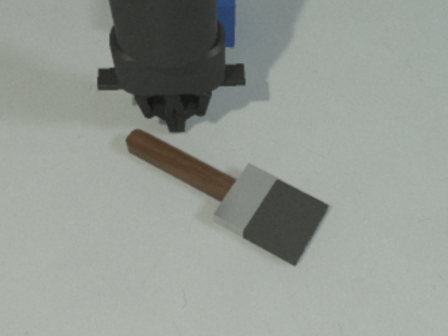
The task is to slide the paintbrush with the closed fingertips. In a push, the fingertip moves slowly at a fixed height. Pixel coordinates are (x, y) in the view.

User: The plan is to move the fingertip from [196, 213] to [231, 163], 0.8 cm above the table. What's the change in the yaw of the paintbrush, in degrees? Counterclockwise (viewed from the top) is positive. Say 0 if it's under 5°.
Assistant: -29
